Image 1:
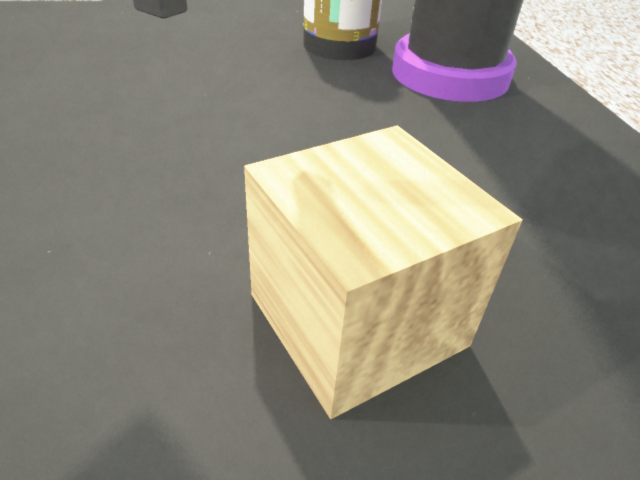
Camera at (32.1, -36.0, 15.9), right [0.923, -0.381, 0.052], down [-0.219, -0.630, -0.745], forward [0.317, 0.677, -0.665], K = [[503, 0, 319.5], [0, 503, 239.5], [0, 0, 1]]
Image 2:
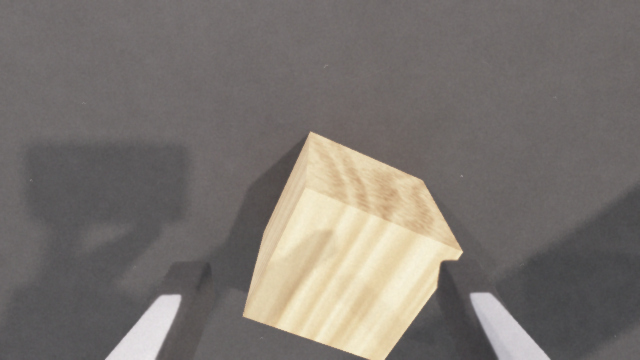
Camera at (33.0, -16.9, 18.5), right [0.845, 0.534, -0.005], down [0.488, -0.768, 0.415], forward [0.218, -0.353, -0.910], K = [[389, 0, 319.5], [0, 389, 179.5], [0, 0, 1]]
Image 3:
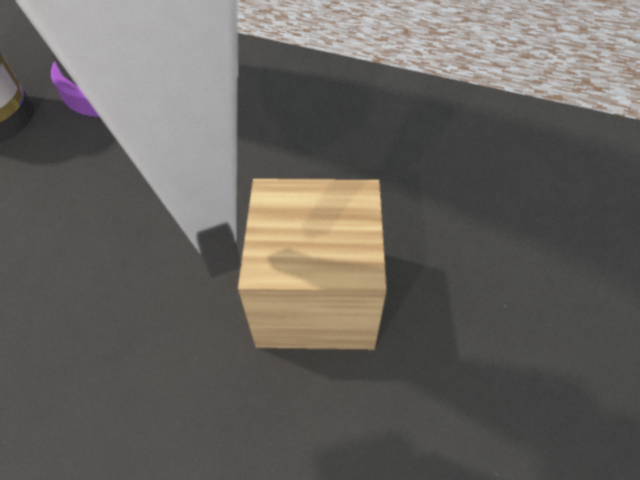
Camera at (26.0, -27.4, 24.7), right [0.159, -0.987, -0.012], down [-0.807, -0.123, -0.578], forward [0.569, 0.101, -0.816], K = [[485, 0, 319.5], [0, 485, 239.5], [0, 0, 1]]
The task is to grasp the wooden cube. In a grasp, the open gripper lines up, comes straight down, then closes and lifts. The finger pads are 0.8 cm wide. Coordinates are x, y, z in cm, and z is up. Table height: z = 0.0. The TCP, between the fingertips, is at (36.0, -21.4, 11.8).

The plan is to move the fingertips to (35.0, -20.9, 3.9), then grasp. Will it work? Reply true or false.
false

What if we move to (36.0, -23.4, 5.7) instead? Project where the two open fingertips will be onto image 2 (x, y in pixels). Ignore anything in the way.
(230, 212) and (358, 211)

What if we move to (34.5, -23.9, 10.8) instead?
(126, 297) and (316, 296)

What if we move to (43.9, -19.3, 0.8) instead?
(431, 176) and (528, 175)

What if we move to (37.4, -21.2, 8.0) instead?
(288, 215) and (444, 214)

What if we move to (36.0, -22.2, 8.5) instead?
(230, 226) and (390, 225)

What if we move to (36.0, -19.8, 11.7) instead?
(249, 224) and (488, 222)
